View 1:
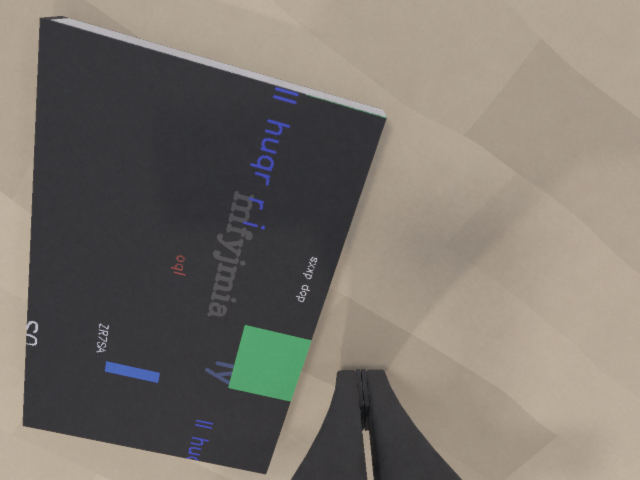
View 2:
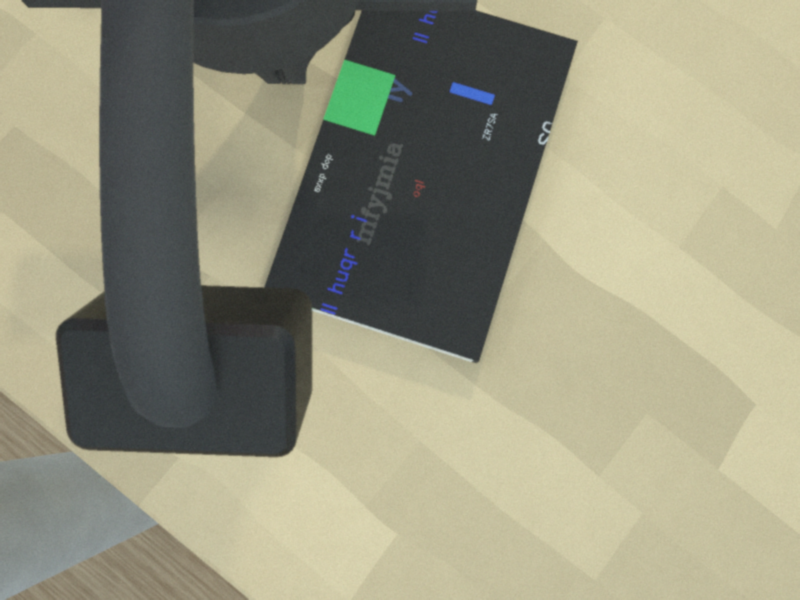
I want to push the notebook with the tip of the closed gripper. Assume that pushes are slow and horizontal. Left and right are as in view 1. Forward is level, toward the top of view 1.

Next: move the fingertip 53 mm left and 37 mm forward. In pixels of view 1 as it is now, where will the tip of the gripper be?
[185, 284]

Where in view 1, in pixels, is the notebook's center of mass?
[182, 285]

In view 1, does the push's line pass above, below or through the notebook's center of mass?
Through it

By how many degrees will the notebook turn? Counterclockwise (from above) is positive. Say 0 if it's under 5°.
0
